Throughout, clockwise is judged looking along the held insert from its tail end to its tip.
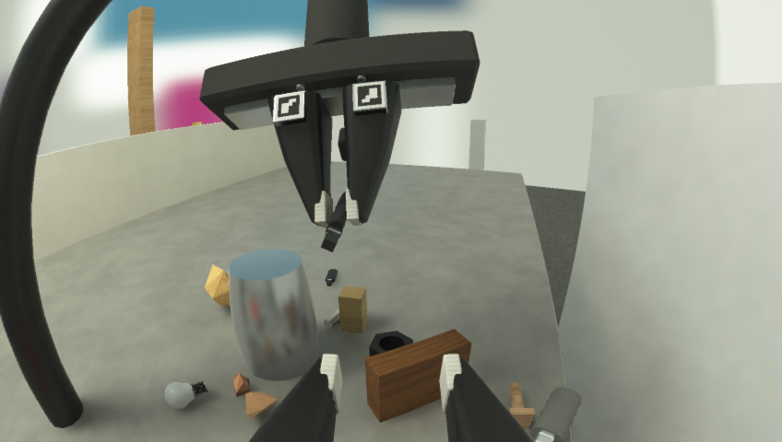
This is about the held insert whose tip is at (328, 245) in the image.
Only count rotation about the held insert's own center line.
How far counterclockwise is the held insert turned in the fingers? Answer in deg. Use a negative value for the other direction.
30.0
